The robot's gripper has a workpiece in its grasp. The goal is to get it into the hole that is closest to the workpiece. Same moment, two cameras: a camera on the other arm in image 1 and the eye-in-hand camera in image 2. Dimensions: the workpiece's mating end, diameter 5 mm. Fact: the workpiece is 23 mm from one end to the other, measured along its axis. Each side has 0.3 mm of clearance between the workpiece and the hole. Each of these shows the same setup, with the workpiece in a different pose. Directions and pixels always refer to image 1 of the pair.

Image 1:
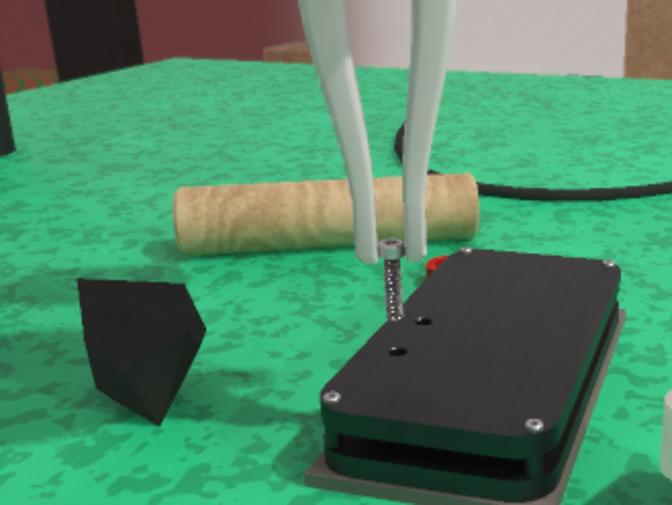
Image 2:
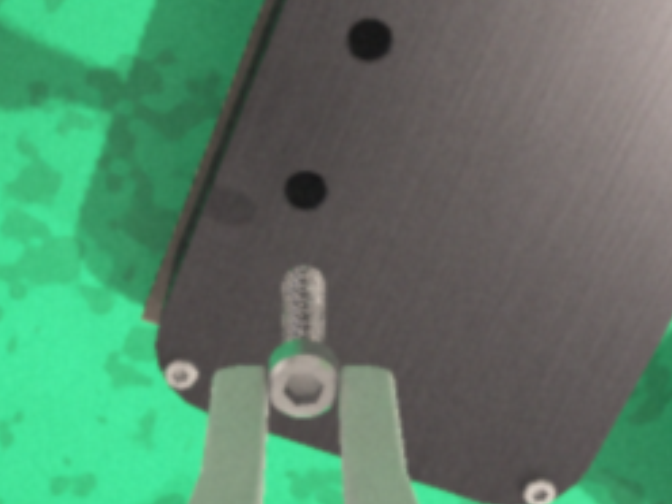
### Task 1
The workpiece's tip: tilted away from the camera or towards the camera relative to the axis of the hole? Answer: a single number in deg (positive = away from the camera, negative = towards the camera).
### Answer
0
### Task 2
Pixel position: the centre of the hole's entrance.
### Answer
(397, 351)
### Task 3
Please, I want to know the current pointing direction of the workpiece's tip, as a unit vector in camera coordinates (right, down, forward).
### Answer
[0.00, 0.93, 0.37]

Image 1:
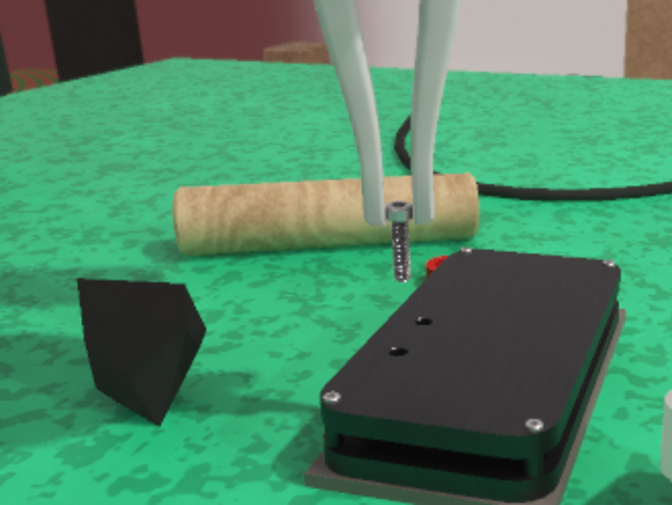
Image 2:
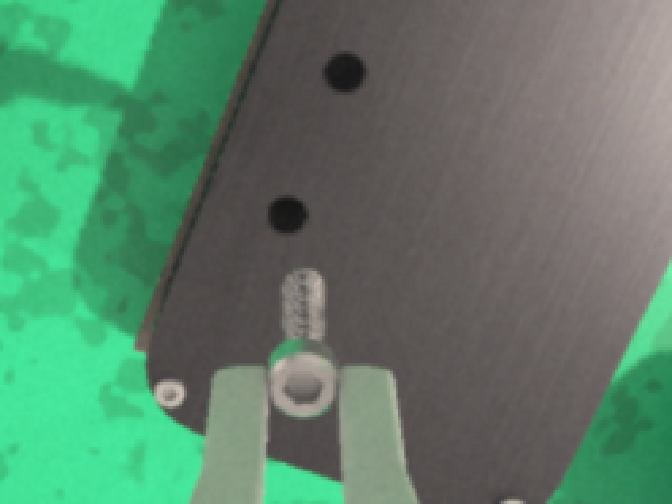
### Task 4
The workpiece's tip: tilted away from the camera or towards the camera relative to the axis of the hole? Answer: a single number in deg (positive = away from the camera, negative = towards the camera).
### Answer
3
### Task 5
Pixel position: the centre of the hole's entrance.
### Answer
(397, 351)
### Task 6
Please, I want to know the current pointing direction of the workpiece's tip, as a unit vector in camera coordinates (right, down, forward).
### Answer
[0.00, 0.90, 0.43]

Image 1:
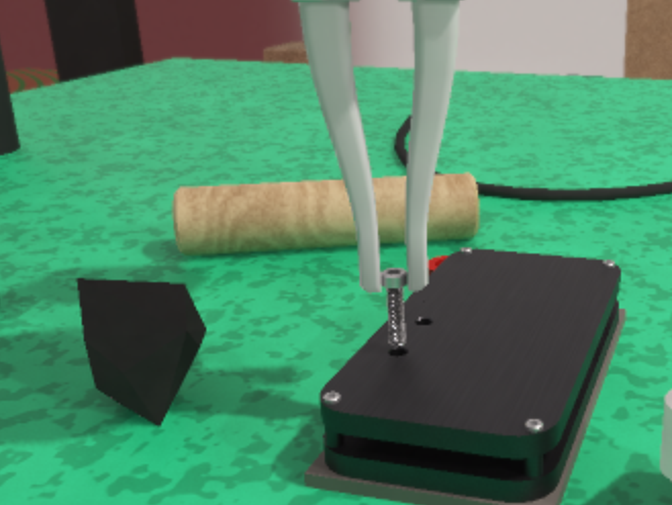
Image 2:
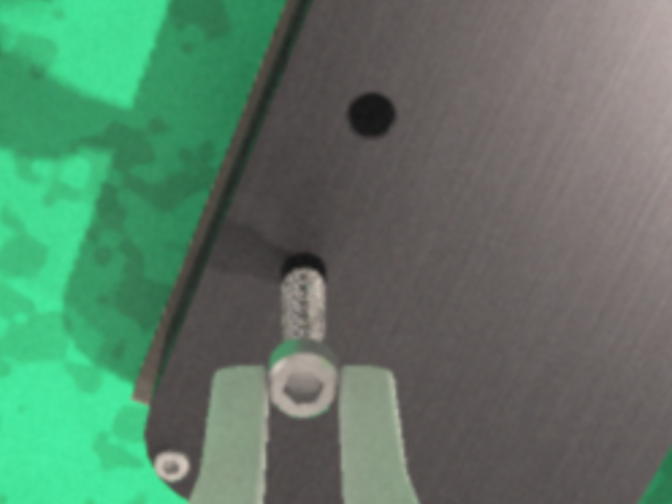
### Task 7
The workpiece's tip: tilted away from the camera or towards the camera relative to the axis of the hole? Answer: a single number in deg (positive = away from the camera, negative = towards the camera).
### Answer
0
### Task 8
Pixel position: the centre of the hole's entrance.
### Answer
(397, 351)
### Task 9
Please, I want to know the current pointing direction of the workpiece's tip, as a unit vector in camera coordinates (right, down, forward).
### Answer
[0.00, 0.93, 0.37]

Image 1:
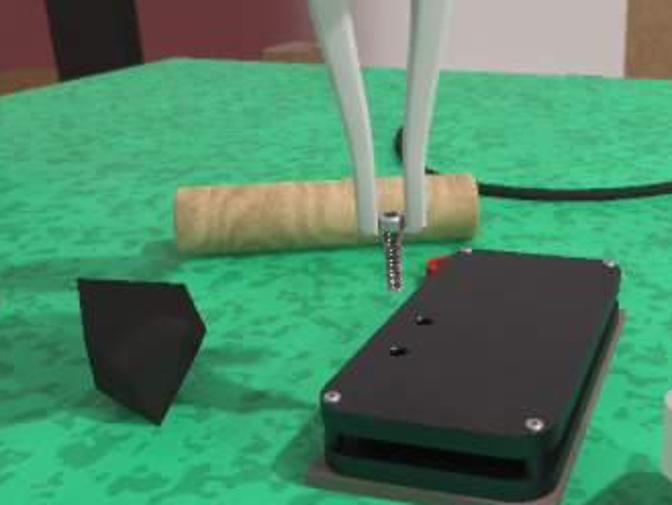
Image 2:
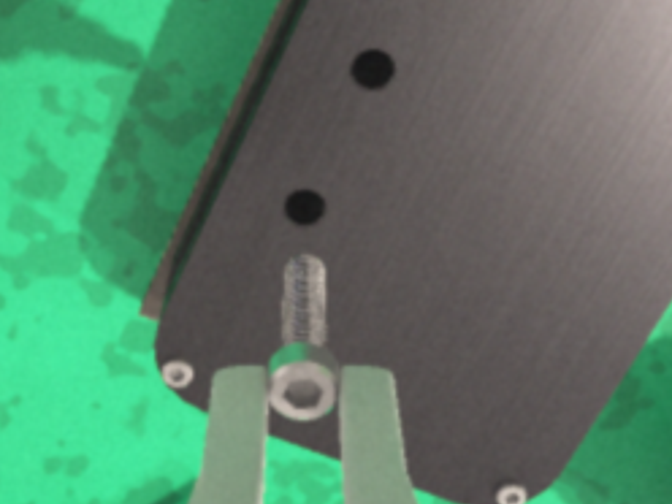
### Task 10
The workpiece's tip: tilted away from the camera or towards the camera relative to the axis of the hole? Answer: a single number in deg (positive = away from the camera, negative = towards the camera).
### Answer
4
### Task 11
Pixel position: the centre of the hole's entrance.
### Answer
(397, 351)
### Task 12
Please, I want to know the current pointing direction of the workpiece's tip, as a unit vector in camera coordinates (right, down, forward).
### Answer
[0.00, 0.90, 0.43]

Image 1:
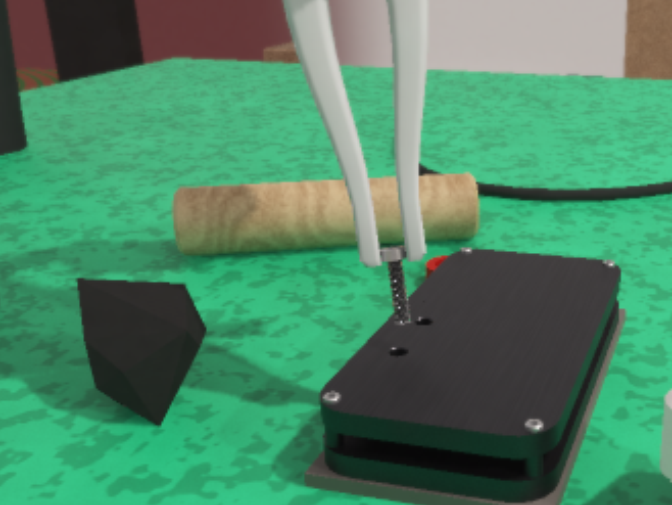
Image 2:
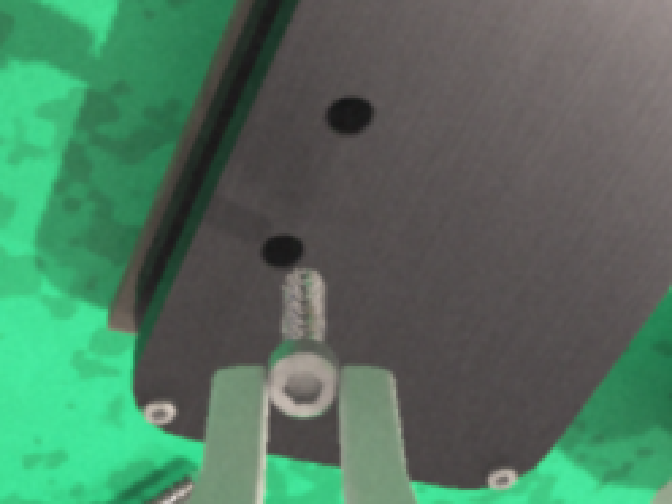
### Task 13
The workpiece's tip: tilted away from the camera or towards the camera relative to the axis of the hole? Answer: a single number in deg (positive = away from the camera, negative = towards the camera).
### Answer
-15
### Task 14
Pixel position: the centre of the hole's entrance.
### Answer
(397, 351)
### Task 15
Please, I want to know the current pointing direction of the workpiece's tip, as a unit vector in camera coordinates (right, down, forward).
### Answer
[0.13, 0.98, 0.13]
